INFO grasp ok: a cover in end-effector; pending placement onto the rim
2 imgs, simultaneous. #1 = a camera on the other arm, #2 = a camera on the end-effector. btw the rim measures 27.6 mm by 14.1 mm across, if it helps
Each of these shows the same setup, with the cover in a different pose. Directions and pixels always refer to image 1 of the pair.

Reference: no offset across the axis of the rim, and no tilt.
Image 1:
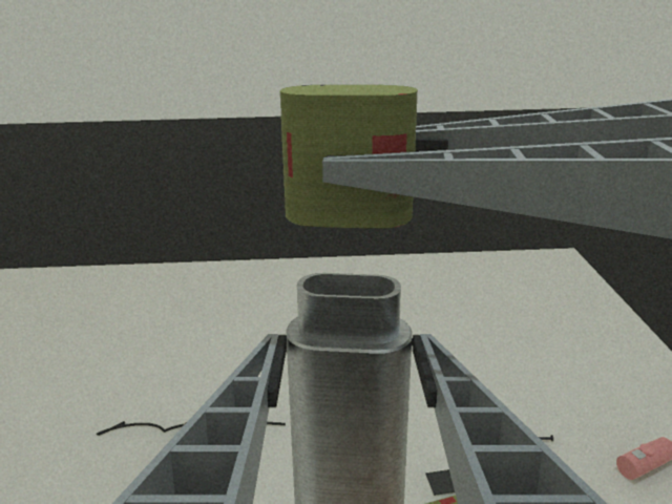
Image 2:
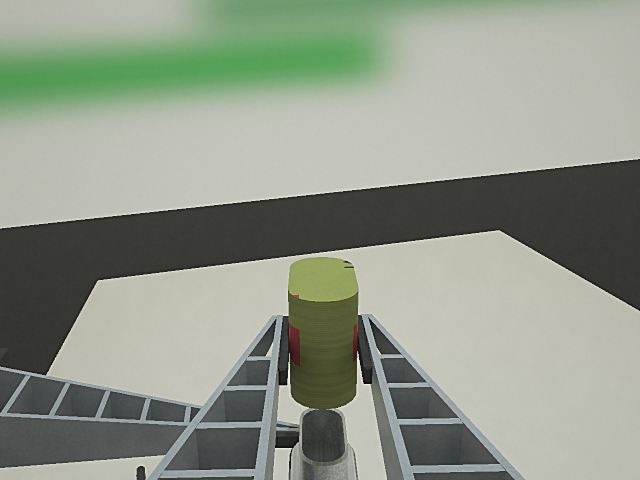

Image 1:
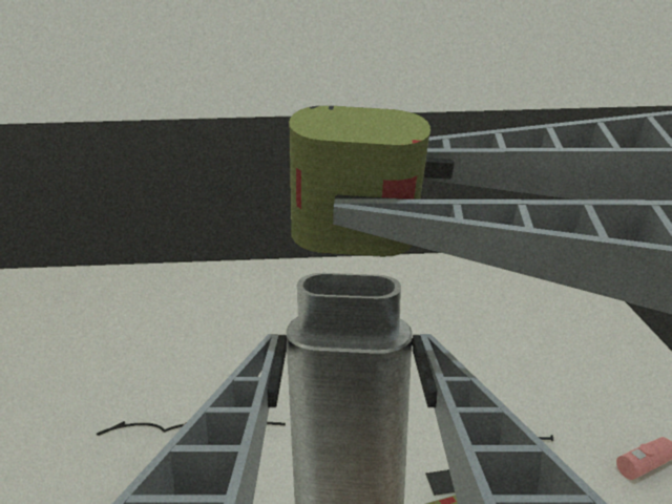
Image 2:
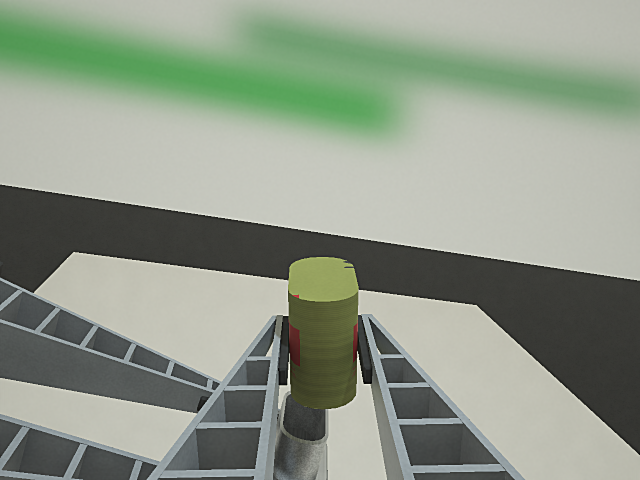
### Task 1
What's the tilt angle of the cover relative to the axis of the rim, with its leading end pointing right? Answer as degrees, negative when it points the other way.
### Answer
-3

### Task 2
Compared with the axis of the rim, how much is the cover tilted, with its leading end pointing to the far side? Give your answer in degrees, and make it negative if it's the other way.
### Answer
15

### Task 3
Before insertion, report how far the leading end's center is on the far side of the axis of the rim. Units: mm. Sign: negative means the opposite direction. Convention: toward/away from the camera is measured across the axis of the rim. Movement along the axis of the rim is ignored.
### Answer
2

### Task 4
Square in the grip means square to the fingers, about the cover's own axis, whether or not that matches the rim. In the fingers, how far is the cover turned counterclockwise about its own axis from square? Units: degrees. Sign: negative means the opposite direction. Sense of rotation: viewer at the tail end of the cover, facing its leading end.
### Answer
0

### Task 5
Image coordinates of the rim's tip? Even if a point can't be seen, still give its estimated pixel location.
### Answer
(348, 284)

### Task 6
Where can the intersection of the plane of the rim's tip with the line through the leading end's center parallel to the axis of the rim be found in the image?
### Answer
(352, 282)

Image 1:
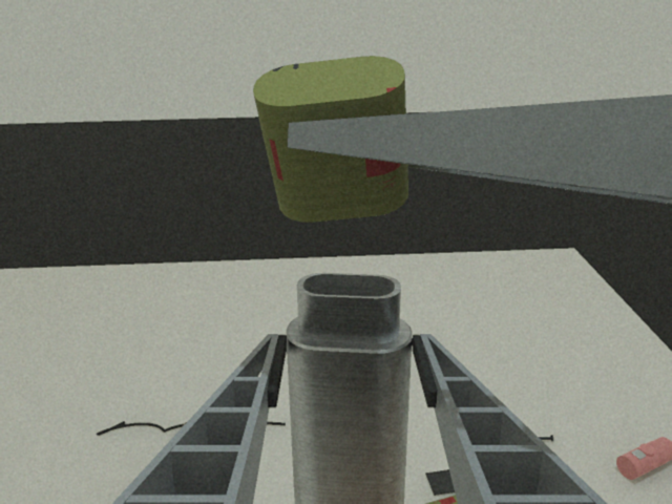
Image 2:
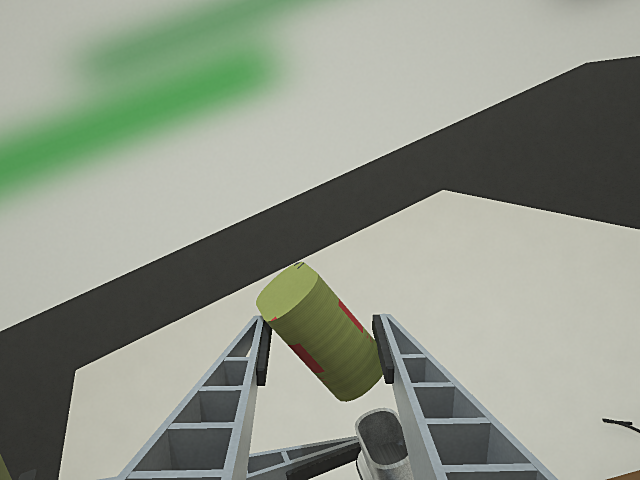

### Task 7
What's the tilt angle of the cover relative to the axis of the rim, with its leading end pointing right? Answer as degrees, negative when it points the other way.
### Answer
5

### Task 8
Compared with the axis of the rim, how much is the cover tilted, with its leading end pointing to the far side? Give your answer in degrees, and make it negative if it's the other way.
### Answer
21

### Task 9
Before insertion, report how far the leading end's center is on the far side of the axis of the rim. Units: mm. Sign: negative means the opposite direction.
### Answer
-2

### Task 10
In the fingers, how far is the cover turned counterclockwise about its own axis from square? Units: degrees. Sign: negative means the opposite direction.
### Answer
17

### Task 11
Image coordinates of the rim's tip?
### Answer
(348, 284)

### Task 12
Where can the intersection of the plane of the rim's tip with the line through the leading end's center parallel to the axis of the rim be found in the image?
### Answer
(343, 288)

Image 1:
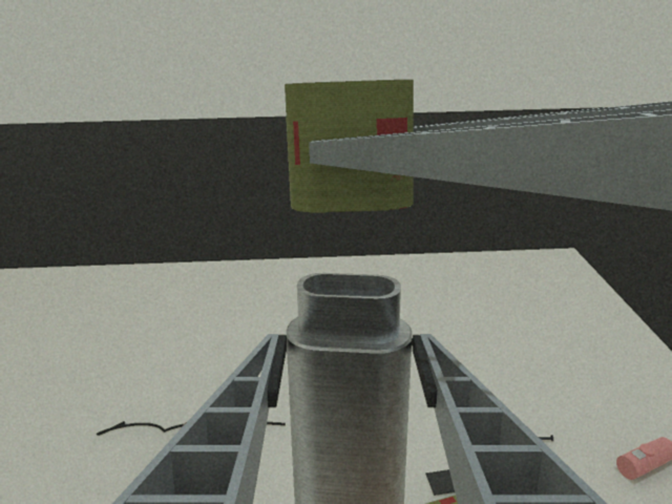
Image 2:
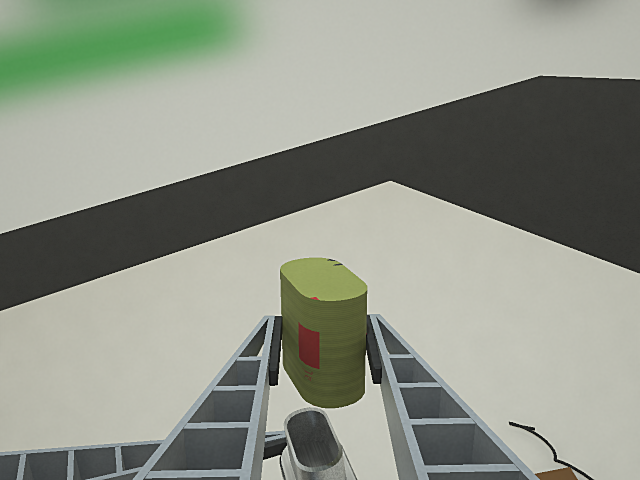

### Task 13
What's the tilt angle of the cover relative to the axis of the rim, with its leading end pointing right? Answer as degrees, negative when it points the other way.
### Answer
1

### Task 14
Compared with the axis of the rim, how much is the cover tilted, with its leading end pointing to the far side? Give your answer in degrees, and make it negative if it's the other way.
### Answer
-8

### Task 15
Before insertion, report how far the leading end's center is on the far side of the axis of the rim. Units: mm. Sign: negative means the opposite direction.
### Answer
6

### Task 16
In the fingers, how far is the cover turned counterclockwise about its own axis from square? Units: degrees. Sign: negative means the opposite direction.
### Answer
20

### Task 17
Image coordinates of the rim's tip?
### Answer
(348, 284)

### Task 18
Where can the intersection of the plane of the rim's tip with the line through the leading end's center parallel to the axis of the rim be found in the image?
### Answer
(351, 275)

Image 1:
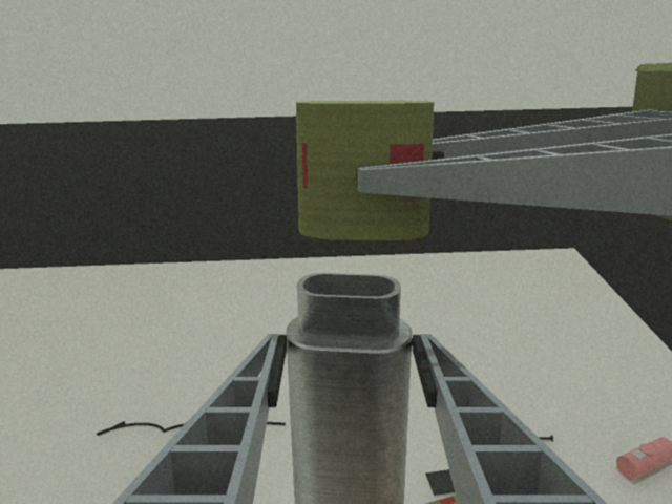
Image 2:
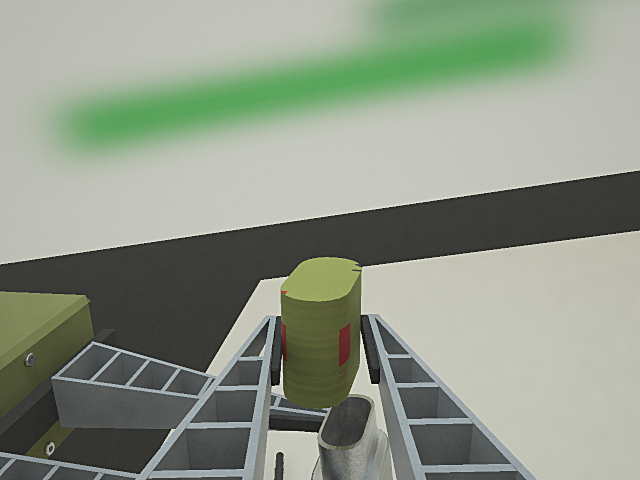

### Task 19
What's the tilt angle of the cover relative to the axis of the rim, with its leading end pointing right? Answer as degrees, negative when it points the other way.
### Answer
0

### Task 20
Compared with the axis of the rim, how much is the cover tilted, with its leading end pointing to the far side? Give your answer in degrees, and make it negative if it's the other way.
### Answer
-7

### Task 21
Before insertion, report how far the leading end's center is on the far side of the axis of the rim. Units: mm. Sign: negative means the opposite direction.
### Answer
-5

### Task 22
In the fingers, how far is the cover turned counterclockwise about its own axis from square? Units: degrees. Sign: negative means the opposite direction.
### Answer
-17

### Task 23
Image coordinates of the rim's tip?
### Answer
(348, 284)

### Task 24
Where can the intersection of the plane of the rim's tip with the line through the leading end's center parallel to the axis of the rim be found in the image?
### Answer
(362, 293)
